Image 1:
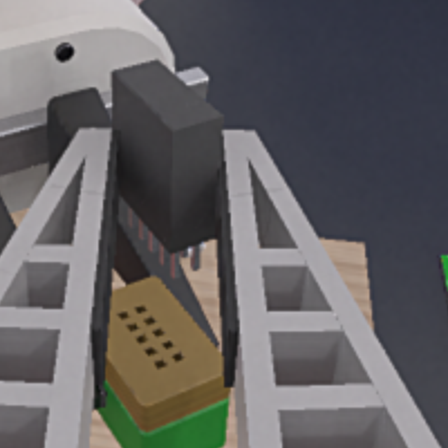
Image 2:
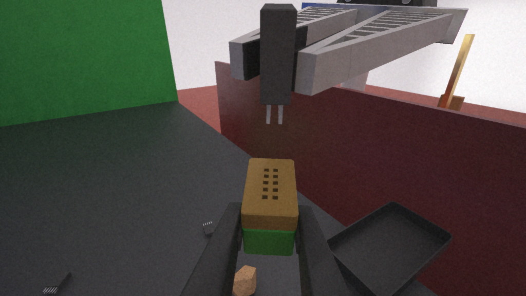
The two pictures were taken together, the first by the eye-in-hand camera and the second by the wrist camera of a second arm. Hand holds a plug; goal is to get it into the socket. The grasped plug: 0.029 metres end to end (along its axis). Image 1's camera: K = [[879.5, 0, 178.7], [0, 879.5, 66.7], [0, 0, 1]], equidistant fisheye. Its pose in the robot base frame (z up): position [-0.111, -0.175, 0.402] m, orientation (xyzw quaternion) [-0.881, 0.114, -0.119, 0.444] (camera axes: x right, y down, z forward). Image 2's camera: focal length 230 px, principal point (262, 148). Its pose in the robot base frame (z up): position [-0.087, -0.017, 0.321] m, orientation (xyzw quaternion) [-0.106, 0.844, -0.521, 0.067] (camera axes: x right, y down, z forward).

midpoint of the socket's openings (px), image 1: (150, 335)
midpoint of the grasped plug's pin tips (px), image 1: (163, 246)
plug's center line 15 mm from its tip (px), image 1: (164, 170)
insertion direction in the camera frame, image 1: [-0.02, 0.88, 0.48]
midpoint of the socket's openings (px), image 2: (270, 182)
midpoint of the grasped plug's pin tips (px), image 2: (274, 112)
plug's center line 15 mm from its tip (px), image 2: (276, 63)
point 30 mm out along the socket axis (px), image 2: (273, 106)
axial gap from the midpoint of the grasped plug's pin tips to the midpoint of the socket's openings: 25 mm
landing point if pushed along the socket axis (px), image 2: (272, 172)
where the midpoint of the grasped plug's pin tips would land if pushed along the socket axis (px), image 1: (162, 354)

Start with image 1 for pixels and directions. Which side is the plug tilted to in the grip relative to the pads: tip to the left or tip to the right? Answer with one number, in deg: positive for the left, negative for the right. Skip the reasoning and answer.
0

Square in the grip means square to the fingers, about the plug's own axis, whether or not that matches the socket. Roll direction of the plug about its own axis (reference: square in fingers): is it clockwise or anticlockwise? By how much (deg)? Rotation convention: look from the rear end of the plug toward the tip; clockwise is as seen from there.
30 degrees anticlockwise

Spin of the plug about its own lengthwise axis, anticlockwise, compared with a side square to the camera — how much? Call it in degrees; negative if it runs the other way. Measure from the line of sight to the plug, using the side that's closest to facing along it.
29

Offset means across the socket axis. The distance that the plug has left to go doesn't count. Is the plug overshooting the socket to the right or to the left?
right

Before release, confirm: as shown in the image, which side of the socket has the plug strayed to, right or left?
Right

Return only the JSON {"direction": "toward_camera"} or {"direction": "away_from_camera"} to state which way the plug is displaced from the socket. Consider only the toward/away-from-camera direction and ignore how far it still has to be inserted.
{"direction": "toward_camera"}

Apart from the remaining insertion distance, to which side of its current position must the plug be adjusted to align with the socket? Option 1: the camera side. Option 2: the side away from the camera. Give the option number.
2

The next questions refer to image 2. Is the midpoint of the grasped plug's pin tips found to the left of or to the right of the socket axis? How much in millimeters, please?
0 mm

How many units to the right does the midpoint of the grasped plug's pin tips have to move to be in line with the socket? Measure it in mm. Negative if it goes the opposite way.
0
